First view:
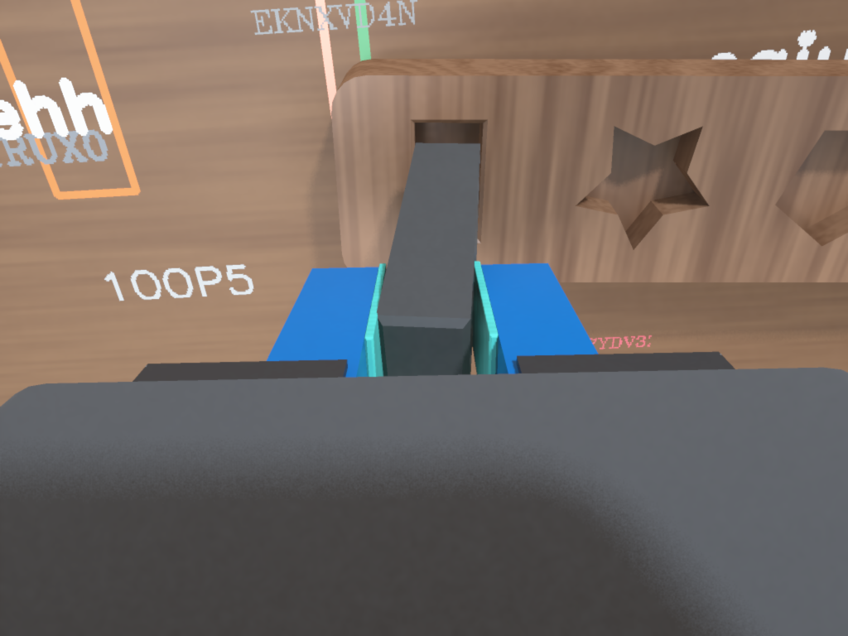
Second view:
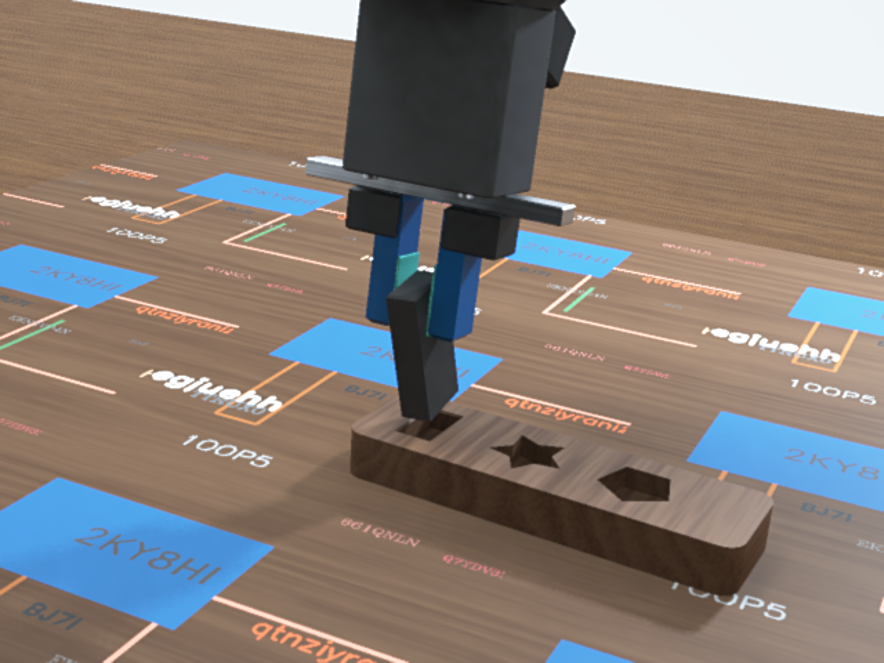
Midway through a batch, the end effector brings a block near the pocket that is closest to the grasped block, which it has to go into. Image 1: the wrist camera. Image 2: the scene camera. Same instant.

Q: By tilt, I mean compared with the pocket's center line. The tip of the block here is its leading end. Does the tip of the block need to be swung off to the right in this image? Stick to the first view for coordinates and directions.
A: No.
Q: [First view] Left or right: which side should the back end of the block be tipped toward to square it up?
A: Right
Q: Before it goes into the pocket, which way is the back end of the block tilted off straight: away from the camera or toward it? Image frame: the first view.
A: The back end is tilted 9° away from the camera.
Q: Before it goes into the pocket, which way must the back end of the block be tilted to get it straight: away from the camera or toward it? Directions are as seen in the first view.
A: The back end must be tilted 9° toward the camera.
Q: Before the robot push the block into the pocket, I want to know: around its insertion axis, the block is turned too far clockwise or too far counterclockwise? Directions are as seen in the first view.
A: Too far counterclockwise
